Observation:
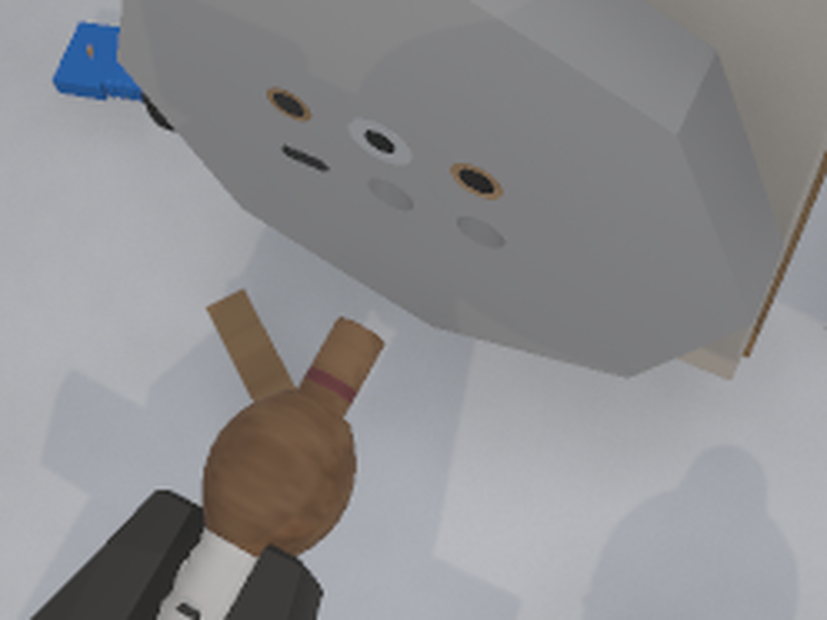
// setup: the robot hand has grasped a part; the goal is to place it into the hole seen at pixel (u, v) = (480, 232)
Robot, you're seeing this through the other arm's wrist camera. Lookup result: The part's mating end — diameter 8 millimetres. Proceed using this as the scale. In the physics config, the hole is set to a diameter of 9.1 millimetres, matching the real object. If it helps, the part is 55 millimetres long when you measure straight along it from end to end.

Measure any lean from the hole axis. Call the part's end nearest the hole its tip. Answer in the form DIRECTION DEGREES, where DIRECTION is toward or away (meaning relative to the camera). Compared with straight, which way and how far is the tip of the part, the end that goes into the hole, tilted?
toward 7
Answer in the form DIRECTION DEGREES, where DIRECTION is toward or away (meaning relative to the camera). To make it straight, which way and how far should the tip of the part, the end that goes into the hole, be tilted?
away 7
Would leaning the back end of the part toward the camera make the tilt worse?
No
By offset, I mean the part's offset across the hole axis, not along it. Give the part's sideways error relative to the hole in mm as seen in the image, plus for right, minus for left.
-8.6 mm
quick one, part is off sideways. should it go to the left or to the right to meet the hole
to the right
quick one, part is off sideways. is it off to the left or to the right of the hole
to the left
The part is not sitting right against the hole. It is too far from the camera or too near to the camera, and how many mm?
Too near to the camera, by 17.4 mm.
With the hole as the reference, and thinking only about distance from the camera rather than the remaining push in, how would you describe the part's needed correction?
Further from the camera
